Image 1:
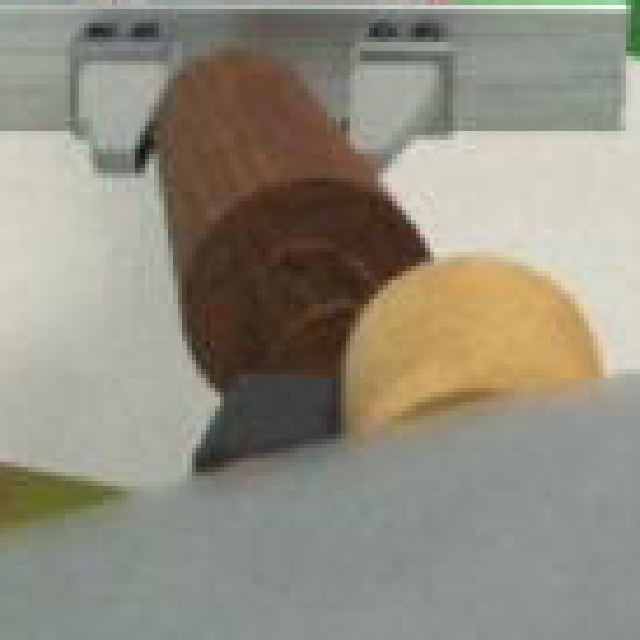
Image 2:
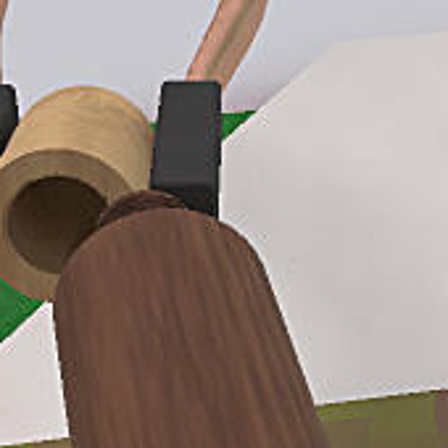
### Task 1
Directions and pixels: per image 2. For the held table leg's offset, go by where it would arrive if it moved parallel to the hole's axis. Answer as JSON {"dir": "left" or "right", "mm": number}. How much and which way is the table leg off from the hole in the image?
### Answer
{"dir": "right", "mm": 13}
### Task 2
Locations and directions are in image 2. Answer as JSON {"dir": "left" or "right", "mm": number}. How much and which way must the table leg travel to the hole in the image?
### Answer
{"dir": "left", "mm": 13}
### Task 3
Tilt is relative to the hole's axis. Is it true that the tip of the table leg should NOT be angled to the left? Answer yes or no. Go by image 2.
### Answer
yes
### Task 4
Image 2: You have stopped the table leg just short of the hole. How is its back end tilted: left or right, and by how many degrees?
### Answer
Right, 11°
